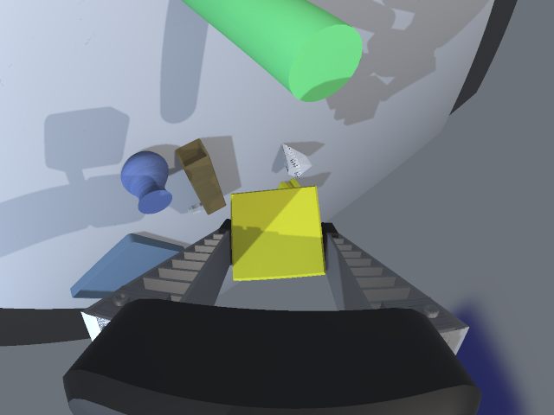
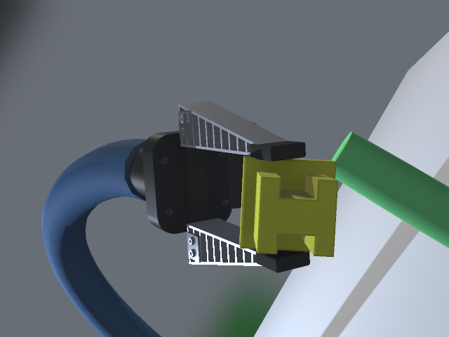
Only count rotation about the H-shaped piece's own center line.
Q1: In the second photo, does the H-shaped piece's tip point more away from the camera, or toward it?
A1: Toward
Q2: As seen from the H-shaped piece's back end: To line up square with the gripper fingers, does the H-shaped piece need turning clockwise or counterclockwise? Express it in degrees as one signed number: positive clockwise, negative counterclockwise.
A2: +6
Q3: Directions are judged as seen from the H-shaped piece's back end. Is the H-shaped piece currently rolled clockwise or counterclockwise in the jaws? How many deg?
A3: Counterclockwise, 6°
